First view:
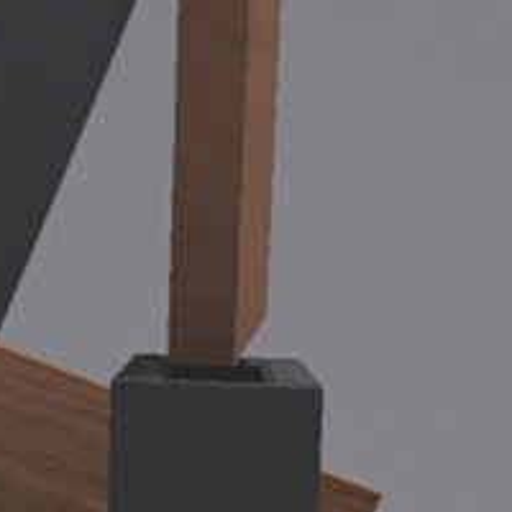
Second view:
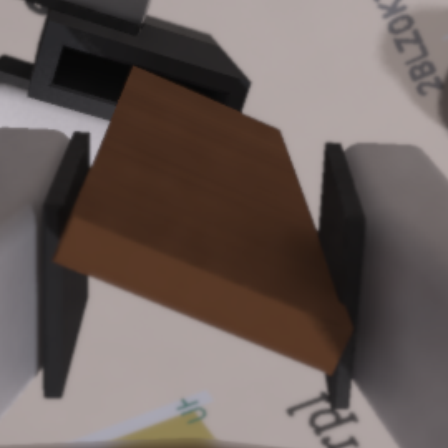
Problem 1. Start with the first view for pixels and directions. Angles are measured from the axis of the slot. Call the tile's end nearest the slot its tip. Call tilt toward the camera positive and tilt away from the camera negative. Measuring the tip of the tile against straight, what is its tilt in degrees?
-6°

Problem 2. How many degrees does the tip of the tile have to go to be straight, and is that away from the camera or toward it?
6°, toward the camera

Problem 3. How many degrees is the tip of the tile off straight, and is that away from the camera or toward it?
6°, away from the camera

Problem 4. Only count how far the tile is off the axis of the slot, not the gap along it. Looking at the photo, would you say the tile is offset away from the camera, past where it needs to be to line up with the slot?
Yes

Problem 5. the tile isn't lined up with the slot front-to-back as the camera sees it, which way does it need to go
forward, toward the camera

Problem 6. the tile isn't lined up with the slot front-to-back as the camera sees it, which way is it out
back, away from the camera
